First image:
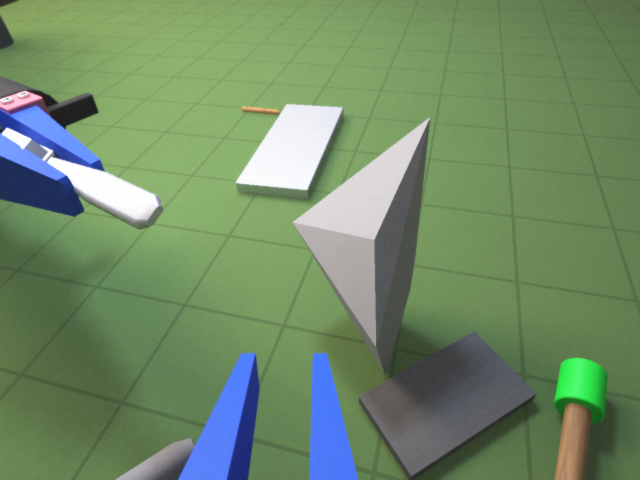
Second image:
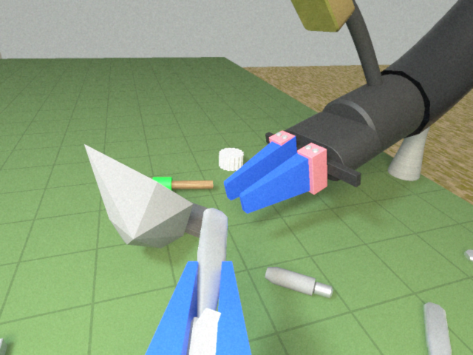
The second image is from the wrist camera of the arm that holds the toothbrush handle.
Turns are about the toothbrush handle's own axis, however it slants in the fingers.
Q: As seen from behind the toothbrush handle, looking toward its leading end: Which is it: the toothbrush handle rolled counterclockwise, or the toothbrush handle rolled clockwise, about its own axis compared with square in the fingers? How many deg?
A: Clockwise, 28°
